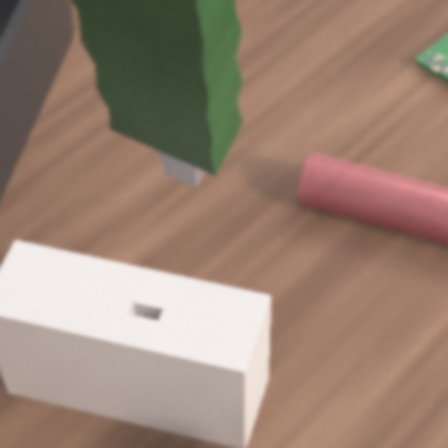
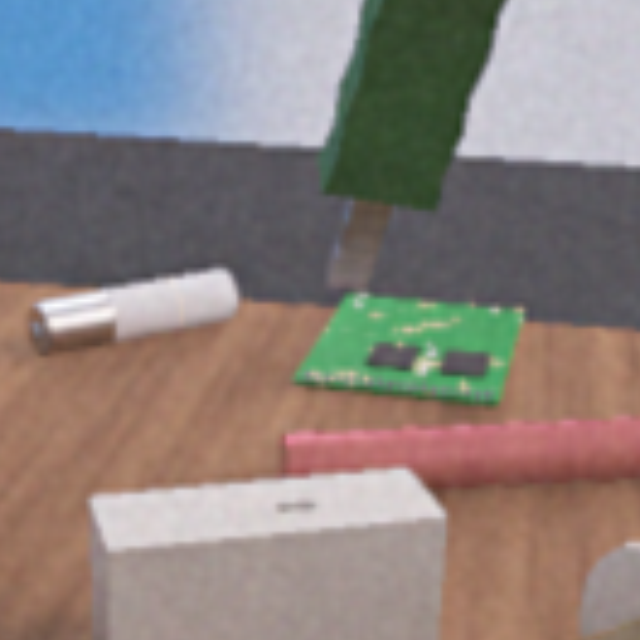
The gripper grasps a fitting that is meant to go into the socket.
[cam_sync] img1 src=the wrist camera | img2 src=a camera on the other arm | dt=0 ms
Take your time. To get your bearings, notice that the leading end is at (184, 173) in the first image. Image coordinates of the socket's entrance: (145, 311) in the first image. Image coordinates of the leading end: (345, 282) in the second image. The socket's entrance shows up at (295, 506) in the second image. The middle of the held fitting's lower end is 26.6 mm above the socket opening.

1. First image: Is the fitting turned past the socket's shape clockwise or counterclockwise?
clockwise
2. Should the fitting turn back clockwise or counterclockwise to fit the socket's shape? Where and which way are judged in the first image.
counterclockwise
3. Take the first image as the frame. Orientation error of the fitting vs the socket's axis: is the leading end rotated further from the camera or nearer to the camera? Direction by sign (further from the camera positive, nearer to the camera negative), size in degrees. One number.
+23
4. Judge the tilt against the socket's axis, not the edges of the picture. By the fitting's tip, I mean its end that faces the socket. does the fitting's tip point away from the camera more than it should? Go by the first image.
yes
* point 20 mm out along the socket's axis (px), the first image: (132, 219)
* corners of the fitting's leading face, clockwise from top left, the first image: (171, 159), (204, 173), (197, 188), (164, 173)
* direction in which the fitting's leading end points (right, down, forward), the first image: [-0.01, 0.20, 0.98]
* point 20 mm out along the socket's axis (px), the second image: (300, 349)
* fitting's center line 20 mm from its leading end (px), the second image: (391, 138)
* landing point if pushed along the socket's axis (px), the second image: (337, 489)
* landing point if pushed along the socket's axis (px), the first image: (193, 302)
